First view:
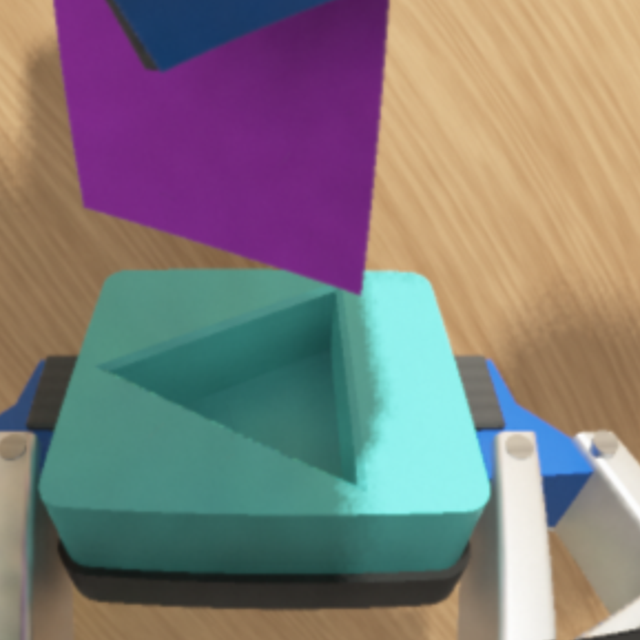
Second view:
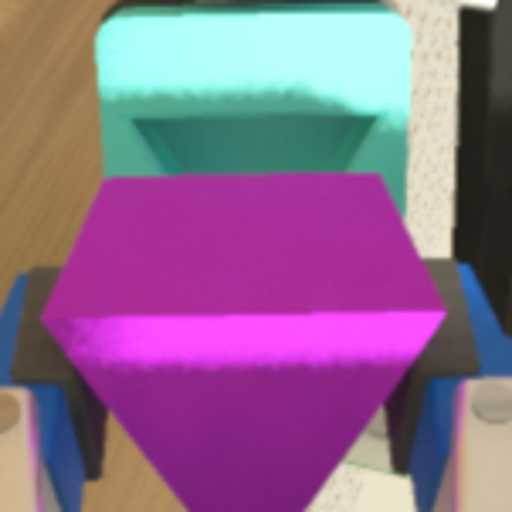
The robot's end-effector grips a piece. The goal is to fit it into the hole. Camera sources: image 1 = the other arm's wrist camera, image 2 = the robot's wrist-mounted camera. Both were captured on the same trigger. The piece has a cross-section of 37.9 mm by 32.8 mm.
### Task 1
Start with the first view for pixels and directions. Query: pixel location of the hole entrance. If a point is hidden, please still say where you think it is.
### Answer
(265, 367)
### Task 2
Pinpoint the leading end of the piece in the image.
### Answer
(255, 204)
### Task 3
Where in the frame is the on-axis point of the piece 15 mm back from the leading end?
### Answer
(254, 88)
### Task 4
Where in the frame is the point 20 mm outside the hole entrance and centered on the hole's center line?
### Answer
(265, 251)
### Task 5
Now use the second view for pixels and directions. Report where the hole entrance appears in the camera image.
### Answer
(256, 187)
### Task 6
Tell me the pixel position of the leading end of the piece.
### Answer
(243, 248)
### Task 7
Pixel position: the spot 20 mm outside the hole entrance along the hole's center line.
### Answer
(259, 227)
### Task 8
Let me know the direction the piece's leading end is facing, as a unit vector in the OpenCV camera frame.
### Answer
[0.00, -0.36, 0.93]
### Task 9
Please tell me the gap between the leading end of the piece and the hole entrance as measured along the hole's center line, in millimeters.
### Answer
25.4
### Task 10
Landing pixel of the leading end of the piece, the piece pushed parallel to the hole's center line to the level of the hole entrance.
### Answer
(242, 194)
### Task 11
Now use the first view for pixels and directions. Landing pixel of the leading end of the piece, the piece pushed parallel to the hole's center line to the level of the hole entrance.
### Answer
(257, 356)
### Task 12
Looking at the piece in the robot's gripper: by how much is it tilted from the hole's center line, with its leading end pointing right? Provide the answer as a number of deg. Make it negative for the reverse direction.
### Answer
0
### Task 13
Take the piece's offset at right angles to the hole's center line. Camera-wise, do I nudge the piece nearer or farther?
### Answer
nearer
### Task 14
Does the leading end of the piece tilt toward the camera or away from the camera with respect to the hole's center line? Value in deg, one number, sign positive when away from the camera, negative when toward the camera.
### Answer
0
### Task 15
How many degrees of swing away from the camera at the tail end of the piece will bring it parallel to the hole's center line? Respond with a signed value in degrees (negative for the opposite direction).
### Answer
0
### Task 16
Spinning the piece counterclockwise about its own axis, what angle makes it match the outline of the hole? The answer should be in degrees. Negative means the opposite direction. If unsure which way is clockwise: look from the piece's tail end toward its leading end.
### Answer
0
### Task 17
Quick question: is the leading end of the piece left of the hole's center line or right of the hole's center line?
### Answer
left
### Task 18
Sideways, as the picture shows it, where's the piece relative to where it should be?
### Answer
Too far left
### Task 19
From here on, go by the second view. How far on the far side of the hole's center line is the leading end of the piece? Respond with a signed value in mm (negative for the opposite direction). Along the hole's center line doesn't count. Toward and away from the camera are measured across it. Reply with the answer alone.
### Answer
1.2
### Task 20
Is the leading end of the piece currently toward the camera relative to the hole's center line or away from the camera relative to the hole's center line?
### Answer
away
